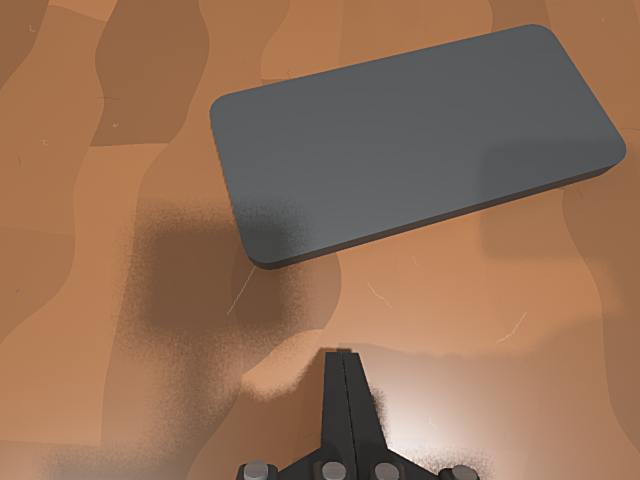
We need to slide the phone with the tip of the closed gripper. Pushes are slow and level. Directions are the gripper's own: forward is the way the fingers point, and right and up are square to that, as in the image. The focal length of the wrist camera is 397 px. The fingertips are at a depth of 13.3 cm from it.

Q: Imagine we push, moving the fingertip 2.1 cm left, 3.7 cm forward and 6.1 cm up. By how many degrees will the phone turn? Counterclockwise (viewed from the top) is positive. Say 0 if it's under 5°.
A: -20
